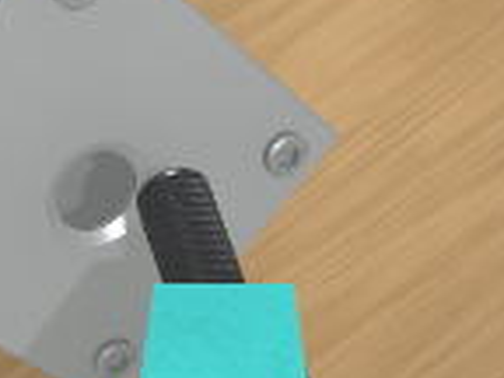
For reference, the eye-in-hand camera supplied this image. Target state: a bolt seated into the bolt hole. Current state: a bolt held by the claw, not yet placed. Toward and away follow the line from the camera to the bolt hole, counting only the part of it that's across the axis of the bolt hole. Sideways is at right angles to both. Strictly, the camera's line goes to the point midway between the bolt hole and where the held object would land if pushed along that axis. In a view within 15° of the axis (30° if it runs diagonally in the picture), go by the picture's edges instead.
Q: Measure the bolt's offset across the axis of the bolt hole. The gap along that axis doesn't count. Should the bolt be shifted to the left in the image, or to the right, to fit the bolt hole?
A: It should be shifted to the left.
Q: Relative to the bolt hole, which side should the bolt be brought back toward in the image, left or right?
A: Left
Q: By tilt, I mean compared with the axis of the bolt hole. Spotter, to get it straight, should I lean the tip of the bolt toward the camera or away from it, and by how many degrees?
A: Away from the camera, 7.1°
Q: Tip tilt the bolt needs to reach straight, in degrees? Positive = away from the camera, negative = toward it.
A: +7.1°
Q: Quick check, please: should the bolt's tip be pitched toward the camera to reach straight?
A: No
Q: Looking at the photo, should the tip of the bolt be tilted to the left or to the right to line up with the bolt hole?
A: To the left.
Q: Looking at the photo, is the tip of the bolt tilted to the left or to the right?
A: To the right.
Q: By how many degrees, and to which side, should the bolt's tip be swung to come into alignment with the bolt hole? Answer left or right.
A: 18.9 degrees, left
